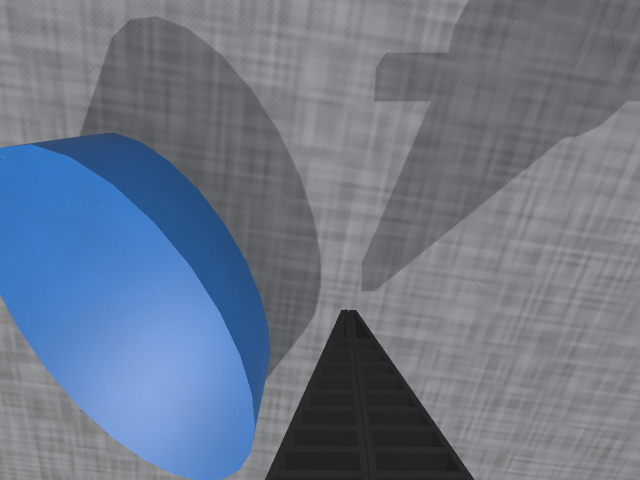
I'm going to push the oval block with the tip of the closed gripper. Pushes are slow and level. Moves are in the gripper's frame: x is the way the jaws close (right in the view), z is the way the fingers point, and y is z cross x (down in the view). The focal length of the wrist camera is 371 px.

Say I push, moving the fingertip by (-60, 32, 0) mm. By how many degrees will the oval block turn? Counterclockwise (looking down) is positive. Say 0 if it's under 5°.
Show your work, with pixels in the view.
The push goes from (348, 324) to (204, 388).
In the view, it goes mostly left.
The center of mass is at (157, 309). Projected to the push's height, it's at (162, 303).
The push's line passes below the center of mass.
Pushing left, below the center of mass, turns it clockwise.
Answer: -30
